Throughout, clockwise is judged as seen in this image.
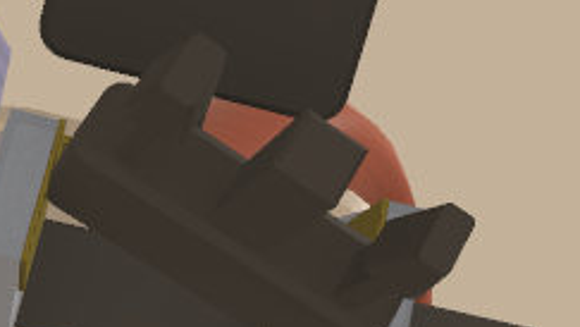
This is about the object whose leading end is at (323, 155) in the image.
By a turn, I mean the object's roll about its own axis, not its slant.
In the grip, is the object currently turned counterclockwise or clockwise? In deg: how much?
19° clockwise
